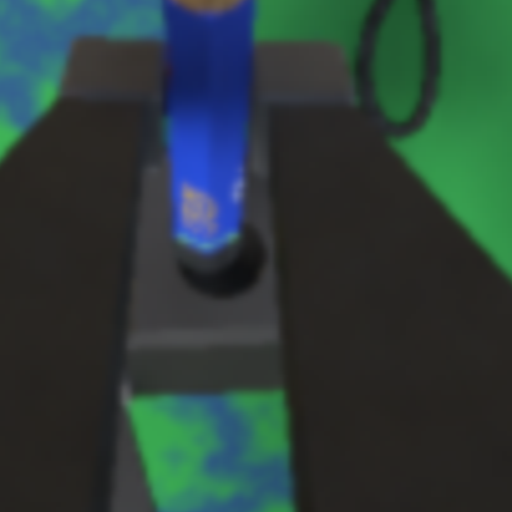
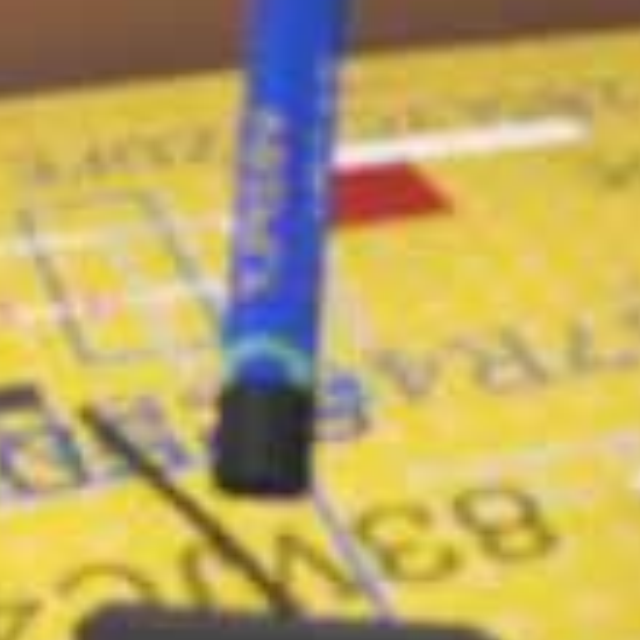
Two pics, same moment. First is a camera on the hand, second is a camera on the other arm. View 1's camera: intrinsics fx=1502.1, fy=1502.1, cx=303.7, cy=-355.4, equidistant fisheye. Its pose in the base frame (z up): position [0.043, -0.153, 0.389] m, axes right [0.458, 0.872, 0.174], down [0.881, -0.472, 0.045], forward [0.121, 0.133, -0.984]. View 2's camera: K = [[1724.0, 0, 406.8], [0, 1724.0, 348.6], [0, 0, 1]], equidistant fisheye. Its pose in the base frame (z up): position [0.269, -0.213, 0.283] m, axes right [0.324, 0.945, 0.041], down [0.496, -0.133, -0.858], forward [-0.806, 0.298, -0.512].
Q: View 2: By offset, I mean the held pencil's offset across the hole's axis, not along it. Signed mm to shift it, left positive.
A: -3 mm
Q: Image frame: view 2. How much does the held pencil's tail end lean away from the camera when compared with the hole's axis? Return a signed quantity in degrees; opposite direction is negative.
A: 0
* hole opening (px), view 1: [221, 254]
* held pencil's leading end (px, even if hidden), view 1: [206, 241]
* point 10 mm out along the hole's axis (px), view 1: [222, 237]
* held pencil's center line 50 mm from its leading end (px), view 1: [206, 125]
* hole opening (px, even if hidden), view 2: [278, 615]
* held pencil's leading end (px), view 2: [260, 498]
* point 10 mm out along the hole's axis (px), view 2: [286, 512]
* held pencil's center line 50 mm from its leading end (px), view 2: [298, 13]
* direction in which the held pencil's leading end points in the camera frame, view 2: [-0.06, 0.98, -0.19]
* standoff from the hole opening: 1.1 cm
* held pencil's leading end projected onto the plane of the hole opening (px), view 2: [251, 613]
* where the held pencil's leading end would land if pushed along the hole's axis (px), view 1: [205, 260]
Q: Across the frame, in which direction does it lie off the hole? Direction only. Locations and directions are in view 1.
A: left
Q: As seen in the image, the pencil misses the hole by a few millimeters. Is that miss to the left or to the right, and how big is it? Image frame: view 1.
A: To the left, 2 mm
